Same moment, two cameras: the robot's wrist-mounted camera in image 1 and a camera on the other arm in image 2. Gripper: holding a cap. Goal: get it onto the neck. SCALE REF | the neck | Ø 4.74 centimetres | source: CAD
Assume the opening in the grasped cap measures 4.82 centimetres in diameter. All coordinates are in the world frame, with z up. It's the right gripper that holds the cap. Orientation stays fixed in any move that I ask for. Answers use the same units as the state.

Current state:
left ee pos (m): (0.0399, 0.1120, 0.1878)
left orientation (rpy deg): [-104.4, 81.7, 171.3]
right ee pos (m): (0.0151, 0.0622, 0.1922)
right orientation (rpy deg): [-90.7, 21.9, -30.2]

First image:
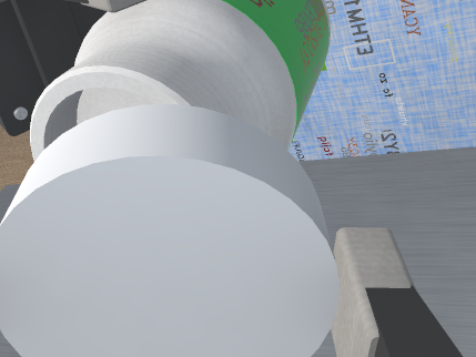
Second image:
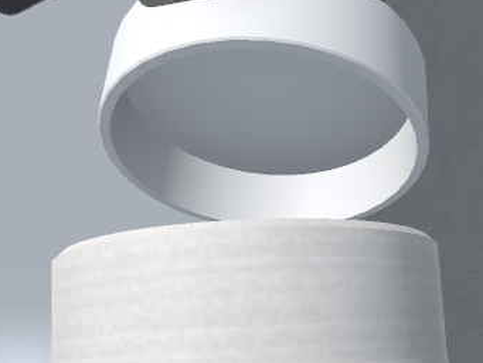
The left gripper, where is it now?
(0.0399, 0.1120, 0.1878)

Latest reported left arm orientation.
[-104.4, 81.7, 171.3]
